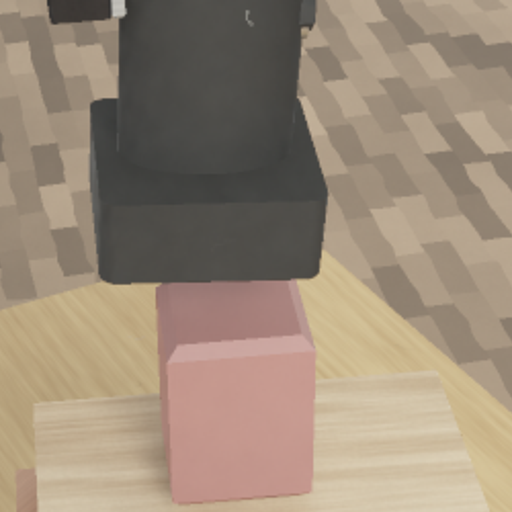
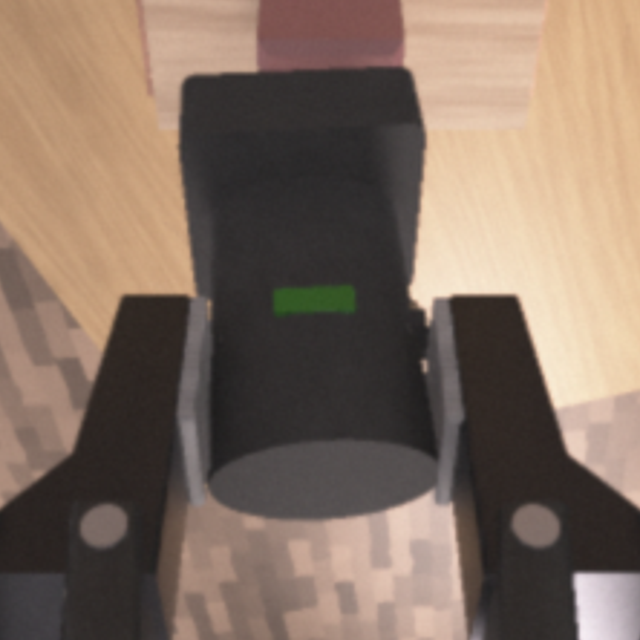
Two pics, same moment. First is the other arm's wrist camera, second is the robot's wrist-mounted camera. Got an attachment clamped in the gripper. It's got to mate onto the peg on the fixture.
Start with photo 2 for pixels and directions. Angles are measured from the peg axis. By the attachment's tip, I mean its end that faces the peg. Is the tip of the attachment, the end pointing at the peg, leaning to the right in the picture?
No
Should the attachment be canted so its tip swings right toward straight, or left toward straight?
Right
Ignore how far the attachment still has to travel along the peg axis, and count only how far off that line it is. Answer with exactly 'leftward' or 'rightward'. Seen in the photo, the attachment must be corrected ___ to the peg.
rightward
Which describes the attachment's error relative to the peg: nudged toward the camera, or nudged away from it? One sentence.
It's nudged toward the camera.
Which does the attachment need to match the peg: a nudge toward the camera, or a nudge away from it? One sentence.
It needs a nudge away from the camera.
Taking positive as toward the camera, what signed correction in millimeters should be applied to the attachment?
-1 mm
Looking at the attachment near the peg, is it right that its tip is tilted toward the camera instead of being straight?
Yes
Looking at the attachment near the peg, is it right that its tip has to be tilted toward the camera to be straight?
No
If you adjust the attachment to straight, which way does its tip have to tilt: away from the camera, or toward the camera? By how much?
Away from the camera, 2 degrees
